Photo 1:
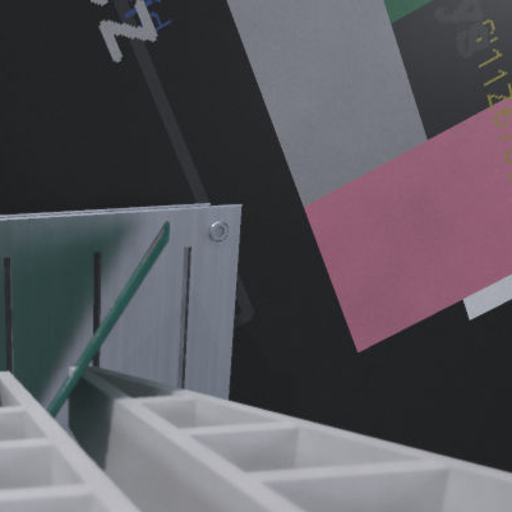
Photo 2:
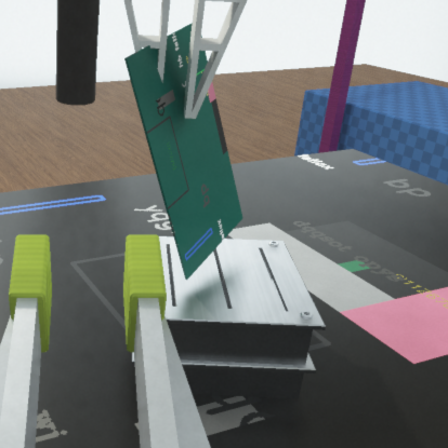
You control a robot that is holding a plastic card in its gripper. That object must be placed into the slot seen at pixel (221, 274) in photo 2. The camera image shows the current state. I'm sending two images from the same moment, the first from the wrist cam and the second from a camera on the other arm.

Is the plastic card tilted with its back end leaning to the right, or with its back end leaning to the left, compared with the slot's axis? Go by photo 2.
Left
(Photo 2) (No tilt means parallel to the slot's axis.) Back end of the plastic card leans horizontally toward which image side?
Left
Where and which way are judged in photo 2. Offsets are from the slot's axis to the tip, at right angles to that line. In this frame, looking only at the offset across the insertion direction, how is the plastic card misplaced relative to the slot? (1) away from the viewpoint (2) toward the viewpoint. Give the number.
1
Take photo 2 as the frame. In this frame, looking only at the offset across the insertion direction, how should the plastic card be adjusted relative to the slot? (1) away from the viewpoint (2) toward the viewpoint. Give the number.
2
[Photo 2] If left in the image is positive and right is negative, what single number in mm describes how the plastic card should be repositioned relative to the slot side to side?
-3 mm
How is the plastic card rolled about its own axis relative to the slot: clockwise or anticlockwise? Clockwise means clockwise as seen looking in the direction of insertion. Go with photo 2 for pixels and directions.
Clockwise
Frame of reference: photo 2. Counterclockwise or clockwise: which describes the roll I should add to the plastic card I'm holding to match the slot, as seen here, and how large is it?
Counterclockwise, 31.7°.
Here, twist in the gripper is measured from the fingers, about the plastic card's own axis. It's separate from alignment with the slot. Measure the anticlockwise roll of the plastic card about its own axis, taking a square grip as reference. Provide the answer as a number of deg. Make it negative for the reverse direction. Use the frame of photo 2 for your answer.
-32.0
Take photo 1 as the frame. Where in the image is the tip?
(97, 332)
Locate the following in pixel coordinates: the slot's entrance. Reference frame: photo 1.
(96, 372)
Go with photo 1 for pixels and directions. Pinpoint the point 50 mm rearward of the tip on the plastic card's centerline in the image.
(72, 377)
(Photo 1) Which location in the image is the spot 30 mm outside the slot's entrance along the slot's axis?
(131, 404)
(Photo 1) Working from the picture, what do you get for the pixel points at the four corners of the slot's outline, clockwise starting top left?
(94, 255), (101, 255), (98, 478), (91, 479)
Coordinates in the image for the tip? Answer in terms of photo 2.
(216, 247)
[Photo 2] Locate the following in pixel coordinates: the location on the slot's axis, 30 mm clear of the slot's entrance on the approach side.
(229, 205)
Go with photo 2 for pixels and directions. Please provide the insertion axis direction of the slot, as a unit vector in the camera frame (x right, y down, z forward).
[-0.01, 0.89, 0.46]
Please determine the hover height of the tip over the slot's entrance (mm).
7 mm
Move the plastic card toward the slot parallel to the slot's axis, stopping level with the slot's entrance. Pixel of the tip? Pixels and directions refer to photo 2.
(214, 262)
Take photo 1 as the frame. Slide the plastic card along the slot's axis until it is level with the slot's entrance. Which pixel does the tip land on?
(90, 327)
